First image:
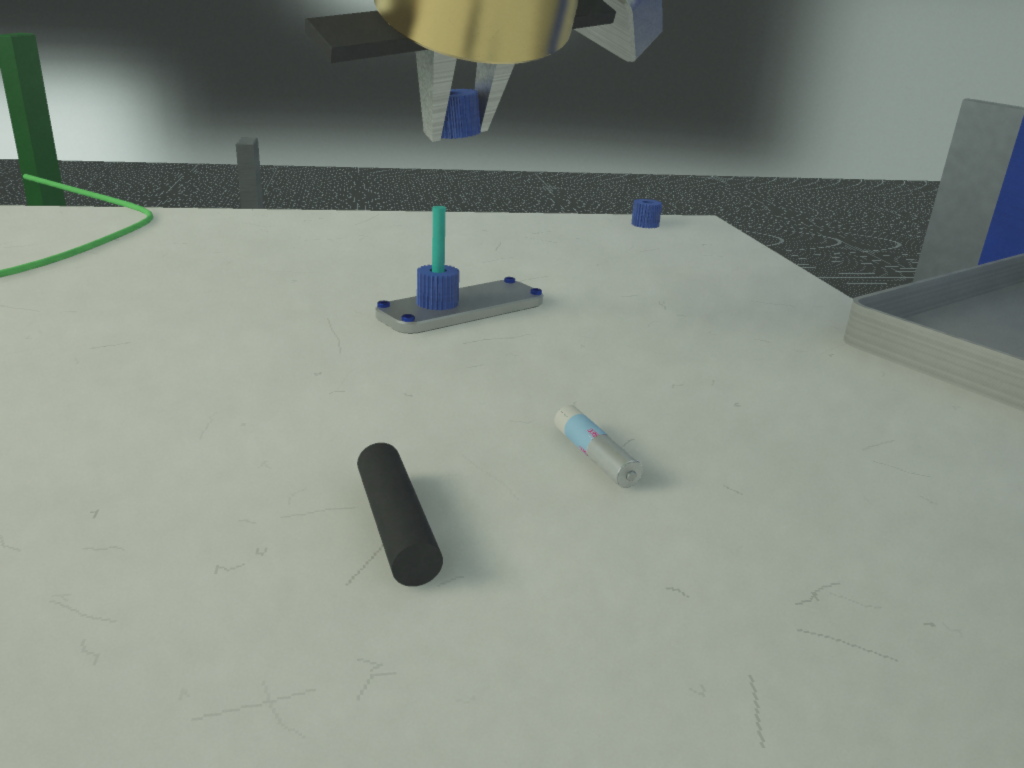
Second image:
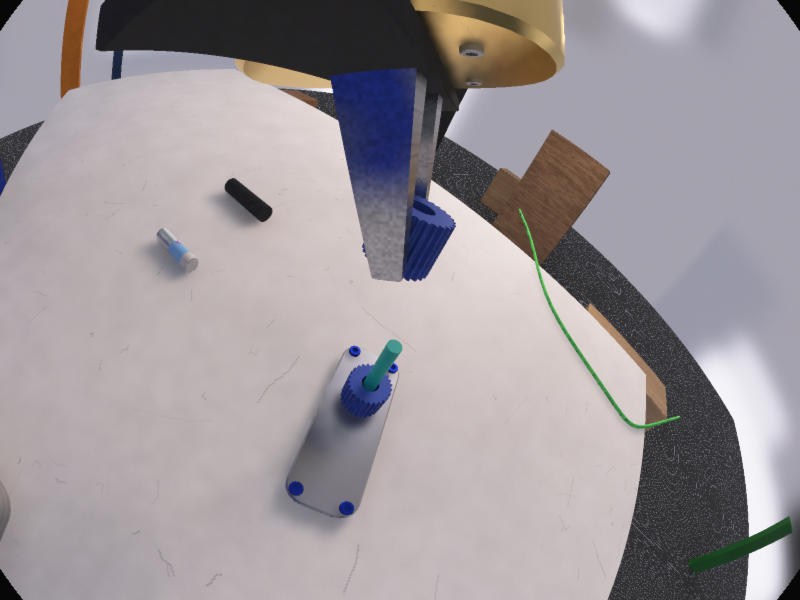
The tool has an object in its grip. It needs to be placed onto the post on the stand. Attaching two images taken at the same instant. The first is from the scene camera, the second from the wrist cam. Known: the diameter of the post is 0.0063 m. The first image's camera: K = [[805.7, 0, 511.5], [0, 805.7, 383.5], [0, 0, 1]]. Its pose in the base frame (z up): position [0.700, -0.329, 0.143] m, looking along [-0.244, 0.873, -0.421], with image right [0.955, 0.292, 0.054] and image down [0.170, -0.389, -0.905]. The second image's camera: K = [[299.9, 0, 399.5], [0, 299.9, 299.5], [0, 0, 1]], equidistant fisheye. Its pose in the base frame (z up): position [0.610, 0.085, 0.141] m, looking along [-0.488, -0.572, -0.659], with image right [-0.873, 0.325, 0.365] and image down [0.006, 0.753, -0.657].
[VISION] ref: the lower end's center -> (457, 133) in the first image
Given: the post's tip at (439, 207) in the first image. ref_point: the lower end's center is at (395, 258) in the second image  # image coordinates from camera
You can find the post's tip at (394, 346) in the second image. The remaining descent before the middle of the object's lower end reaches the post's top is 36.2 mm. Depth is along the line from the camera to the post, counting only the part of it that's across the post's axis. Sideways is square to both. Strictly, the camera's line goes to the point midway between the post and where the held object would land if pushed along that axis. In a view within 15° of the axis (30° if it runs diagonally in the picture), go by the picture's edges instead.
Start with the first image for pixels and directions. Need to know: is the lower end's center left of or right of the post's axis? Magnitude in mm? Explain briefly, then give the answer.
Lower end at (457, 133), post at (439, 207)
Gap along the axis ≈ 36.2 mm
Pushed straight on, it lands at (455, 213)
Its miss has a component of 16.4 px right
Scale that way ≈ 2.11 px/mm
Offset = 16.4 / 2.11 = 7.8 mm
=> 7.8 mm right
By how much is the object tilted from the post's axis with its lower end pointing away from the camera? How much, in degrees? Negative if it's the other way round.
4
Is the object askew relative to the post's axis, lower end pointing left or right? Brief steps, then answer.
Lower end at (457, 133)
10 mm back along its center line: (455, 110)
If it were straight, that would be at (457, 110)
The difference has a component of 2.7 px left
At about 2.26 px/mm, that's 2.7 / 2.26 = 1.2 mm
Its upper end leans asin(1.2 / 10) = 7° that way, so its lower end points right
=> Right
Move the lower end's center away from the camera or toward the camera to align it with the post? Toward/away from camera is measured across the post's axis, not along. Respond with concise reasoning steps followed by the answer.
The first image: lower end at (457, 133), post at (439, 207)
The second image: lower end at (395, 258), post at (394, 346)
Let g be the gap along the axis, d the offset away from the first image's camera, and s the offset to the right in the first image
s ≈ 7.7 mm
In the first image it looks 32.7 mm out along the axis: 0.98 g + 0.22 d = 32.7
In the second image it looks -13.7 mm across the axis (right is positive): 0.92 d - 0.4 s = -13.7
Solving: g = 36.0 mm, d = -11.5 mm
=> Away
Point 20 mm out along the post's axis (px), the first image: (439, 164)
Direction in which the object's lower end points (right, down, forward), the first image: [0.06, 0.87, 0.49]
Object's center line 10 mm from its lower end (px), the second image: (410, 229)
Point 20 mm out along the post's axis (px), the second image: (416, 313)
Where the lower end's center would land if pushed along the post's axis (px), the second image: (361, 330)
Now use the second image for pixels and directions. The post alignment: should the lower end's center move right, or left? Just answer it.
Right
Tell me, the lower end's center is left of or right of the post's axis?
Left
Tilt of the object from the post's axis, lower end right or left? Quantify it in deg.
0°
